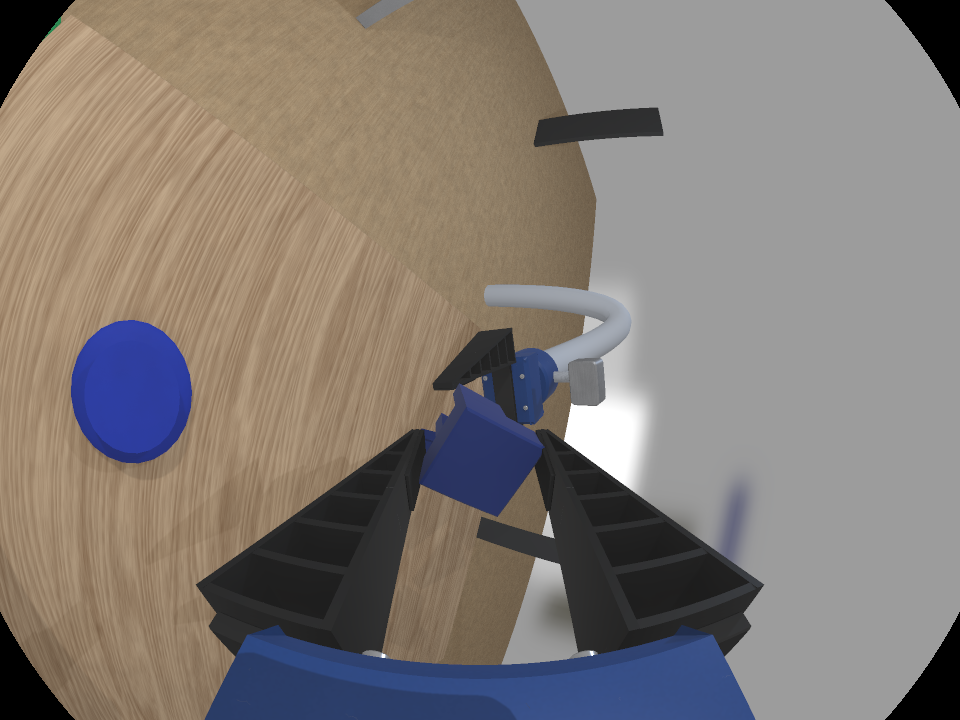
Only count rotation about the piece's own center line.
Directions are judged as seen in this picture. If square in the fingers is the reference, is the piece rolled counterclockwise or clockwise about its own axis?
clockwise
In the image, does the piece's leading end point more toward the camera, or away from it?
away
